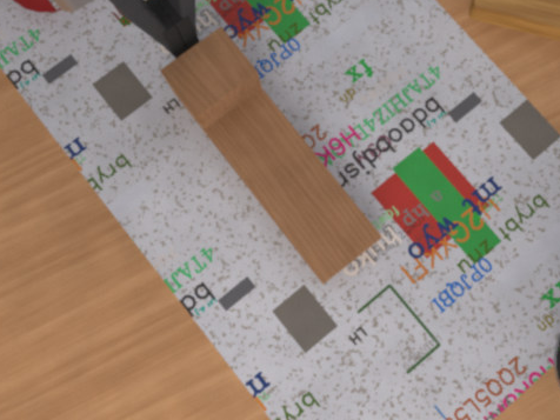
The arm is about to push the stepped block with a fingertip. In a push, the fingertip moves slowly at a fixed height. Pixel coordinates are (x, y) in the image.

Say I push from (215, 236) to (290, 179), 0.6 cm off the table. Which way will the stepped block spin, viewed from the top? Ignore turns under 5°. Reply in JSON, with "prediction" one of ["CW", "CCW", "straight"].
{"prediction": "CCW"}
